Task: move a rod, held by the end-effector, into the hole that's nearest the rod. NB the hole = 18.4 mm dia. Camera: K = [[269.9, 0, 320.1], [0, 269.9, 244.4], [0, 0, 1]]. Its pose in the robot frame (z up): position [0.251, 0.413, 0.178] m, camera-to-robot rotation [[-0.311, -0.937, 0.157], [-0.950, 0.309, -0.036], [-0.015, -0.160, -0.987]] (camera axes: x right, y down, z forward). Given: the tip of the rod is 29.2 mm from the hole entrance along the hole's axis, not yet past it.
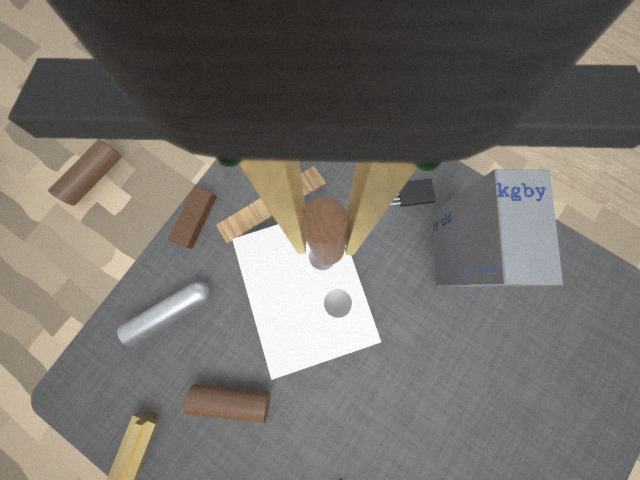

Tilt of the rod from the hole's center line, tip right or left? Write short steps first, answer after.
Tip at (328, 249)
50 mm back along its center line: (323, 222)
If it were straight, that would be at (330, 229)
The difference has a component of 6.2 px left
At about 2.65 px/mm, that's 6.2 / 2.65 = 2.3 mm
Its back end leans asin(2.3 / 50) = 3° that way, so its tip points right
=> Right
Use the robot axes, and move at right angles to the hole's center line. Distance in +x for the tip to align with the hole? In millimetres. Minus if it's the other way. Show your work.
Move right ≈ -3.5 mm, along [-0.31, -0.95, 0.00]
Move down in the image ≈ 0.7 mm, along [-0.95, 0.31, 0.00]
x: -3.5 × -0.31 + 0.7 × -0.95 = 0.4 mm
=> 0.4
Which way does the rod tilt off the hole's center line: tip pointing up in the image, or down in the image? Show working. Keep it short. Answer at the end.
Tip at (328, 249)
50 mm back along its center line: (323, 222)
If it were straight, that would be at (330, 229)
The difference has a component of 7.7 px up in the image
At about 2.59 px/mm, that's 7.7 / 2.59 = 3.0 mm
Its back end leans asin(3.0 / 50) = 3° that way, so its tip points down in the image
=> Down
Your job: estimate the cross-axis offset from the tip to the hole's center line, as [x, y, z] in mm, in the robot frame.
[0.4, 3.6, 0.0]
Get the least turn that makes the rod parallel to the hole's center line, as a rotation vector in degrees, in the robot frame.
[1, -4, 0]
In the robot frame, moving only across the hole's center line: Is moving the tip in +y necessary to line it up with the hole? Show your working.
Move right ≈ -3.5 mm, along [-0.31, -0.95, 0.00]
Move down in the image ≈ 0.7 mm, along [-0.95, 0.31, 0.00]
y: -3.5 × -0.95 + 0.7 × 0.31 = 3.5 mm
=> Yes
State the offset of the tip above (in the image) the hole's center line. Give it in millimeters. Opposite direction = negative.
0.7
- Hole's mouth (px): (322, 256)
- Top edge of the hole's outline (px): (322, 242)
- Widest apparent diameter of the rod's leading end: 32 px
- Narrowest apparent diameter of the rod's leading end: 31 px
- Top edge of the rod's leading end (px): (328, 233)
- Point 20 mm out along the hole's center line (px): (322, 252)
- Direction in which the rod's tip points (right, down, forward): [0.06, 0.22, 0.97]
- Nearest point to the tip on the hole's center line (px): (322, 250)
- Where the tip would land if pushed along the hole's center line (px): (327, 255)
